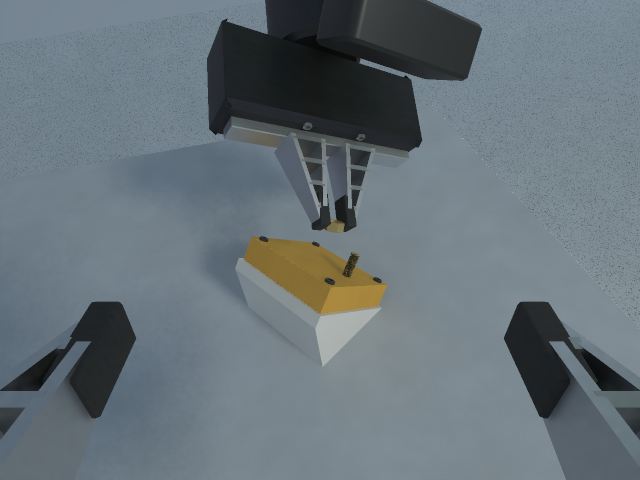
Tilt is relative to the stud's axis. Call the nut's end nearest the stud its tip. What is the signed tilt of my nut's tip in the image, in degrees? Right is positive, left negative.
11.6°
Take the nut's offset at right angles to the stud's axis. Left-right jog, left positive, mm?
-17 mm
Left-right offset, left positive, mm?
17 mm
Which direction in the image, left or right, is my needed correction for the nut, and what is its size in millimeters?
Right, 17 mm
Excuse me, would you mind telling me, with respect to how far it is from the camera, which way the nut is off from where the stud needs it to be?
Too near the camera
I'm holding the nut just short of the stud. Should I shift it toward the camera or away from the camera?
I should shift it away from the camera.
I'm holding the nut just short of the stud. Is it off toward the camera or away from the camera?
It's off toward the camera.
